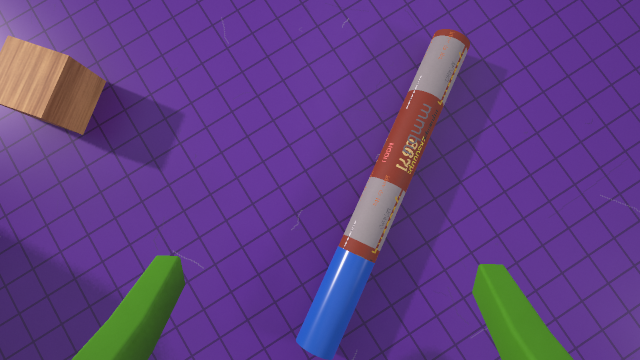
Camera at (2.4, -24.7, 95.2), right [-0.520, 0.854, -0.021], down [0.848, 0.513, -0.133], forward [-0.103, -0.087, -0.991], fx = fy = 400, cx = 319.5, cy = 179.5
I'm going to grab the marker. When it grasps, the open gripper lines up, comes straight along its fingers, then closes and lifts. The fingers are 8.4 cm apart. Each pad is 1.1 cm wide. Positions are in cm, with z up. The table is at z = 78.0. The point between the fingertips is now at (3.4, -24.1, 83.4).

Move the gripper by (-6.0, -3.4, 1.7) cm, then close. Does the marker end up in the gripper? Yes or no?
No

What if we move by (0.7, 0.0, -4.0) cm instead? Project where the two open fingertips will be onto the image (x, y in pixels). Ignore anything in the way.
(210, 277) and (428, 283)

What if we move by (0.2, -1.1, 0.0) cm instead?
(148, 259) and (438, 266)

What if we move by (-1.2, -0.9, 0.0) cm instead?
(180, 221) and (467, 228)

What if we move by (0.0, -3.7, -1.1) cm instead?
(101, 207) and (360, 213)

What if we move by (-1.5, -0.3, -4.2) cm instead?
(234, 224) and (446, 229)

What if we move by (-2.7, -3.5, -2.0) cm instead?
(163, 147) and (400, 151)

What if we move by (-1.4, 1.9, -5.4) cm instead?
(284, 254) and (484, 259)

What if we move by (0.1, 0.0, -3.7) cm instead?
(216, 264) and (438, 270)
